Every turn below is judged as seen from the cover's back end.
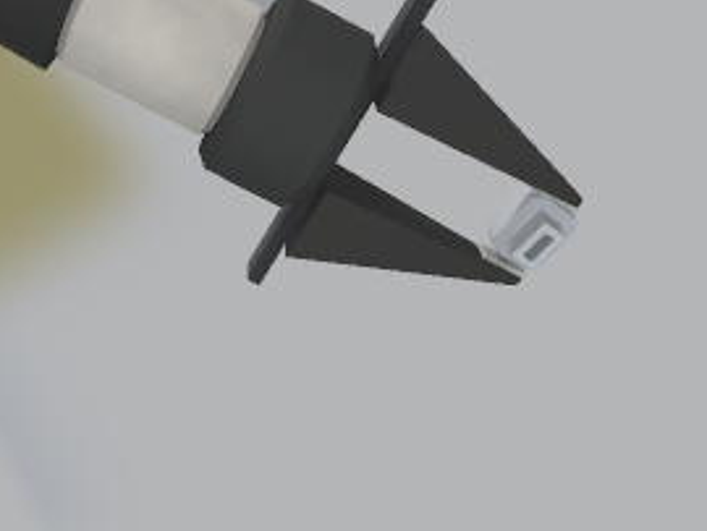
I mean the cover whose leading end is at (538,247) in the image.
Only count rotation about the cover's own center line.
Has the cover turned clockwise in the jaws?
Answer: No
